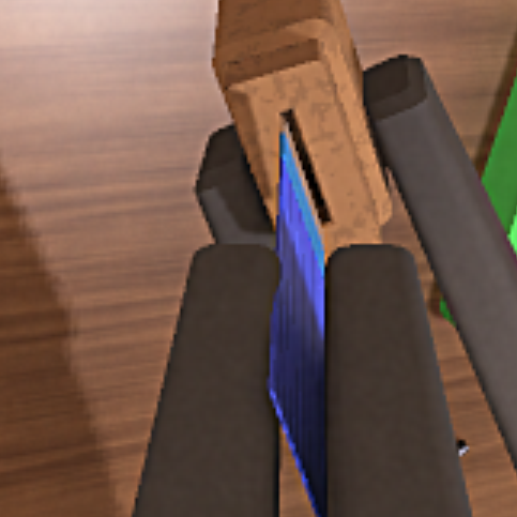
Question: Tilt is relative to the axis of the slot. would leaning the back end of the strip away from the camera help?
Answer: yes
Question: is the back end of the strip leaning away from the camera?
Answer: no
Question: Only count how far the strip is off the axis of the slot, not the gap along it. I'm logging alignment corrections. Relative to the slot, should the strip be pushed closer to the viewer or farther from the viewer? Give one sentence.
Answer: It should be pushed farther from the viewer.
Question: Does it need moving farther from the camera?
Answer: Yes.
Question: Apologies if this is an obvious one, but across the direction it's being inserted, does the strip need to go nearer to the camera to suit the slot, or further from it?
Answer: further
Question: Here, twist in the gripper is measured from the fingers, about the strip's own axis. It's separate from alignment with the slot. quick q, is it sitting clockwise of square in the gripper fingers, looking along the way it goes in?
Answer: no
